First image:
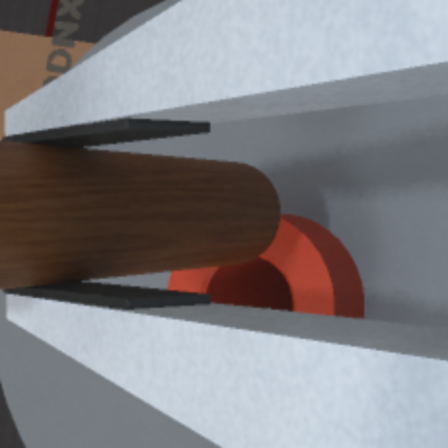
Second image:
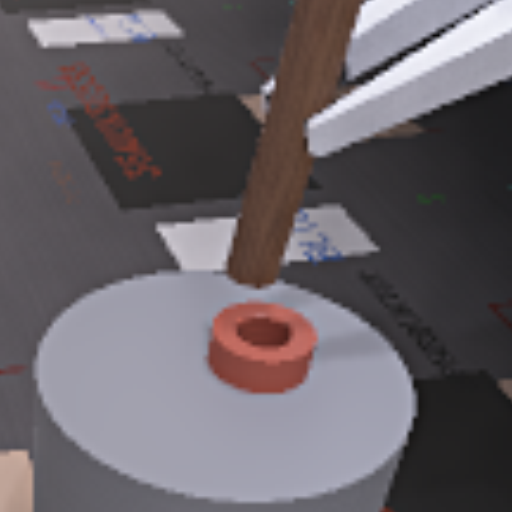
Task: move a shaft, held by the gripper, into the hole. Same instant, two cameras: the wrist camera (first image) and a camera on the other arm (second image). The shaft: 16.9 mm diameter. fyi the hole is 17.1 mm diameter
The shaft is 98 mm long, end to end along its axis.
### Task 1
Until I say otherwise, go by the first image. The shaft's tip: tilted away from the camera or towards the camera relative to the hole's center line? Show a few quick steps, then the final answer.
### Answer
If it were straight, the shaft would be seen about 29° from end-on
It's seen about 25° from end-on
Its tail end leans 29 - 25 = 4° towards the camera, so its tip points away from the camera
=> away

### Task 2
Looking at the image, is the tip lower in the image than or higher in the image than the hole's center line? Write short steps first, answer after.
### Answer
Tip at (232, 213), hole at (245, 304)
Gap along the axis ≈ 11.4 mm
Pushed straight in, it lands at (264, 215)
Its miss has a component of 88.3 px up in the image
Scale that way ≈ 5.74 px/mm
Offset = 88.3 / 5.74 = 15.4 mm
=> higher

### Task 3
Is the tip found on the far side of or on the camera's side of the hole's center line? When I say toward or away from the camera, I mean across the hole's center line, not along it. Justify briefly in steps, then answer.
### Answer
The first image: tip at (232, 213), hole at (245, 304)
The second image: tip at (250, 273), hole at (264, 330)
Let g be the gap along the axis, d the offset away from the first image's camera, and s the offset downward in the first image
s ≈ -15.4 mm
In the first image it looks 1.0 mm out along the axis: 0.47 g + 0.88 d + 0.08 s = 1.0
In the second image it looks 17.2 mm out along the axis: 0.83 g - 0.38 d - 0.41 s = 17.2
Solving: g = 11.5 mm, d = -3.6 mm
=> camera's side

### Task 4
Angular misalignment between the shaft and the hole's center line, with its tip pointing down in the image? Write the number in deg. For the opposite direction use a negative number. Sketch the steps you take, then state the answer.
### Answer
Tip at (232, 213)
50 mm back along its center line: (59, 214)
If it were straight, that would be at (36, 198)
The difference has a component of 17.4 px down in the image
At about 8.0 px/mm, that's 17.4 / 8.0 = 2.2 mm
Its tail end leans asin(2.2 / 50) = 3° that way, so its tip points up in the image
=> -3
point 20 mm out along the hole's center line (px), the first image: (185, 308)
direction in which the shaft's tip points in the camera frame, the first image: [0.58, -0.03, 0.81]
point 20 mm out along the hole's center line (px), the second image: (275, 276)
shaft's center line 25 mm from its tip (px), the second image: (271, 202)
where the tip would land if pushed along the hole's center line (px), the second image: (245, 303)

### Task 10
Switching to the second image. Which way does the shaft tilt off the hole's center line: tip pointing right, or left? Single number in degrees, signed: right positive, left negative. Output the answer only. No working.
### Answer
-5

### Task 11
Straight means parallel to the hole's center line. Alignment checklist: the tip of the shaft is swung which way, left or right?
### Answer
left

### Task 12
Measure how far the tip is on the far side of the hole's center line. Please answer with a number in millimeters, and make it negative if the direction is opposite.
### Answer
+13.8
